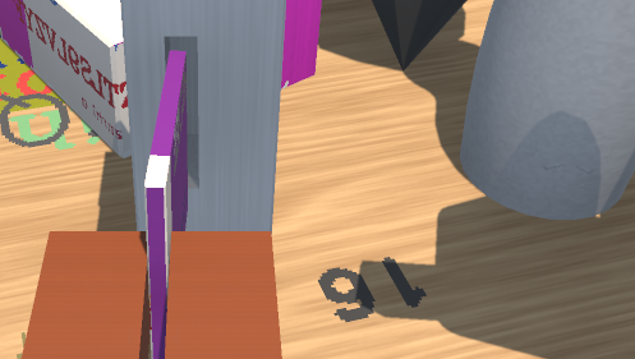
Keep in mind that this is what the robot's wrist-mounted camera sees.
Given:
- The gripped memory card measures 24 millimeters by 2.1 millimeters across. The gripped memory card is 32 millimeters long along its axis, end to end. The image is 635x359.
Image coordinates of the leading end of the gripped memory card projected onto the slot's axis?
[182, 132]

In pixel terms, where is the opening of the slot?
[182, 117]

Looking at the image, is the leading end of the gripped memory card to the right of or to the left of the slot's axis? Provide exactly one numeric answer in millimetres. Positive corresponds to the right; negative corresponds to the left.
-0.4

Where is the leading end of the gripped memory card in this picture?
[179, 132]

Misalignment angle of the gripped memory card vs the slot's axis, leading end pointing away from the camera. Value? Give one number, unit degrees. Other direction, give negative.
9

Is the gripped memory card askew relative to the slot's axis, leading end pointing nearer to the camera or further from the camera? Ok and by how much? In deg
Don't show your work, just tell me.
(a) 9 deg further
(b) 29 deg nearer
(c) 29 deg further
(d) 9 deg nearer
a

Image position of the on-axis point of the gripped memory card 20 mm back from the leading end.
[167, 217]

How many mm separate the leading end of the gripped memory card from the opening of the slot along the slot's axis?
3.4 mm

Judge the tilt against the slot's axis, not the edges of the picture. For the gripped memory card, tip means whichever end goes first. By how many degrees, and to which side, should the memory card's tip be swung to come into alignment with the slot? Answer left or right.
3 degrees, left

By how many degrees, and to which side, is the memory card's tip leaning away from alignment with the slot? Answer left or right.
3 degrees, right

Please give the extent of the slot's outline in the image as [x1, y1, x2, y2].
[164, 36, 199, 188]

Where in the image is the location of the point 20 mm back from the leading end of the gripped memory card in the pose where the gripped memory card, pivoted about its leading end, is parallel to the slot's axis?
[174, 237]

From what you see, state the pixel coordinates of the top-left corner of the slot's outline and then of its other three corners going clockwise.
[164, 36], [197, 36], [199, 188], [170, 188]

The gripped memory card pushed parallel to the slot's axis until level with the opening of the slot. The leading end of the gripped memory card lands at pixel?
[180, 116]

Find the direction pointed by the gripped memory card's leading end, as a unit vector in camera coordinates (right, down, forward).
[0.04, -0.52, 0.85]

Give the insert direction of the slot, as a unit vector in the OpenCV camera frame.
[0.00, -0.64, 0.77]
